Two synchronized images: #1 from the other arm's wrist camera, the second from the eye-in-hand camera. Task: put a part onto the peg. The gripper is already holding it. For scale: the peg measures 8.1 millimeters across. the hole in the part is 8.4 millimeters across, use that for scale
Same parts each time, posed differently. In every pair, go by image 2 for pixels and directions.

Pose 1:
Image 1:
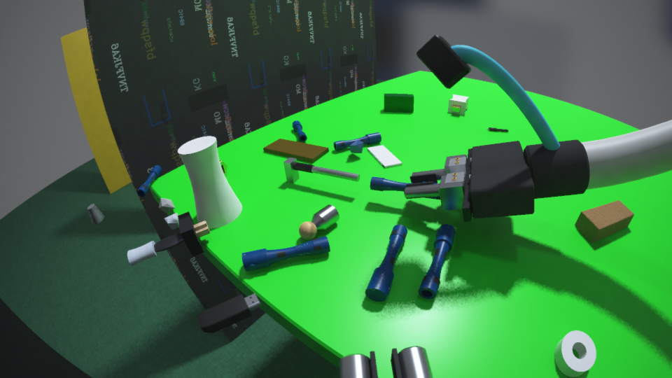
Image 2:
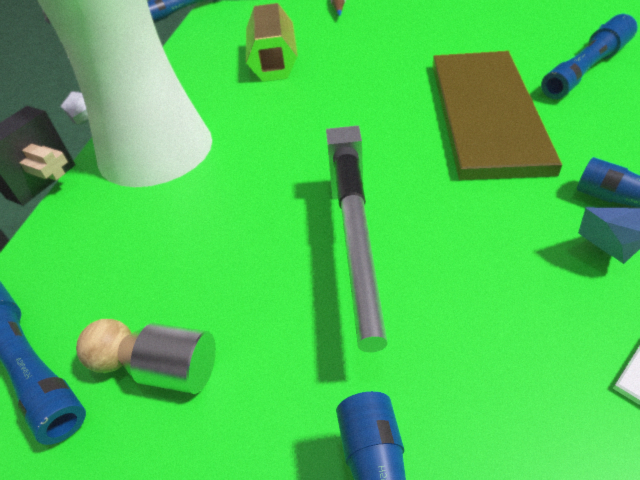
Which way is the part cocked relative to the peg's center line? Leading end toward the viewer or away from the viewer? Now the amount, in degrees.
away, 1°

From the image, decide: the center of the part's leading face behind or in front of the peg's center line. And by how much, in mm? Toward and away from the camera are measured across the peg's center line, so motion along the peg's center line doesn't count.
0.0 mm
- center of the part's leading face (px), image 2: (363, 404)

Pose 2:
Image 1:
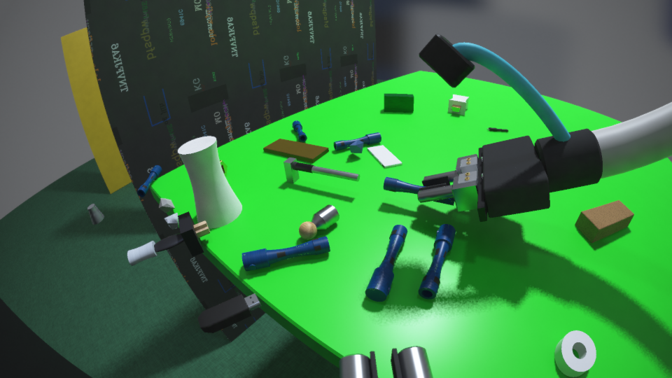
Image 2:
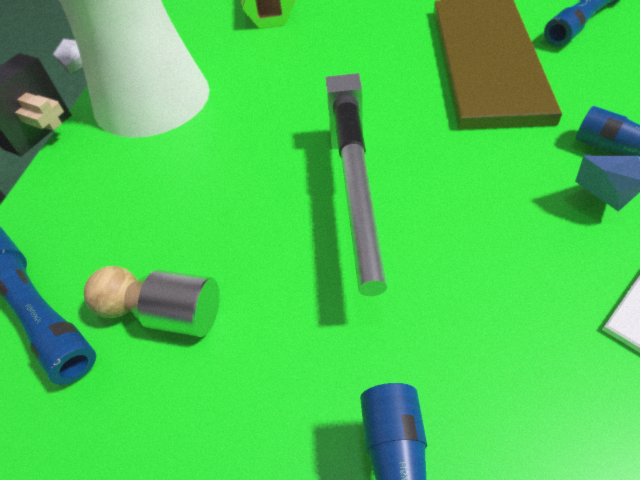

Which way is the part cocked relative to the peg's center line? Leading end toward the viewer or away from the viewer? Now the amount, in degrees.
0°

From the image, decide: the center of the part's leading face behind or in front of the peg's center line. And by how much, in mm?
0.0 mm
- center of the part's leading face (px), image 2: (388, 393)
